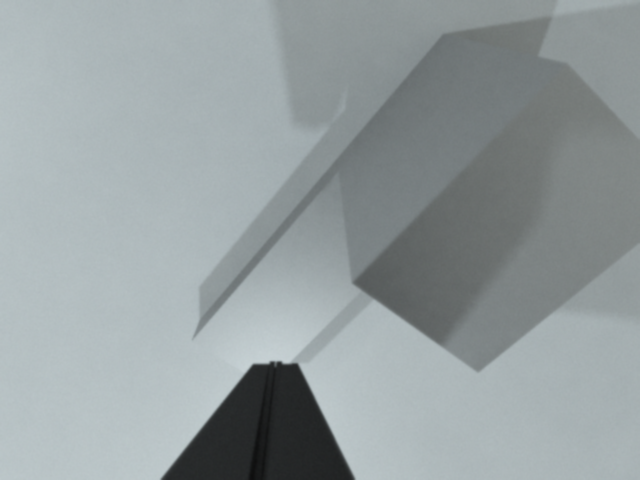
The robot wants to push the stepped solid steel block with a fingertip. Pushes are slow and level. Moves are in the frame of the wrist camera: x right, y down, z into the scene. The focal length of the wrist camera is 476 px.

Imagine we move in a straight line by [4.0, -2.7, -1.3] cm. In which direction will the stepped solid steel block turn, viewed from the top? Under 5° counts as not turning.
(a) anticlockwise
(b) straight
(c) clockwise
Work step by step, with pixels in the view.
The push goes from [277, 391] to [476, 275].
In the view, it goes mostly right.
The center of mass is at [411, 203]. Projected to the push's height, it's at [429, 241].
The push's line passes below the center of mass.
Pushing right, below the center of mass, turns it counterclockwise.
Answer: a

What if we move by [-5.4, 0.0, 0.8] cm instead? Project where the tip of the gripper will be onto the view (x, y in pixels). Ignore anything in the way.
[58, 380]

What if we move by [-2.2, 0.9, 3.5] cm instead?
[215, 383]

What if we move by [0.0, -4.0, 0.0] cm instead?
[277, 215]

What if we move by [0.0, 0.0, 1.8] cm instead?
[285, 369]

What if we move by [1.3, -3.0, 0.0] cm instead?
[335, 257]

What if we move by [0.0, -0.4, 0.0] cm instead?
[277, 372]

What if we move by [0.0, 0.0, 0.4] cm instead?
[279, 385]
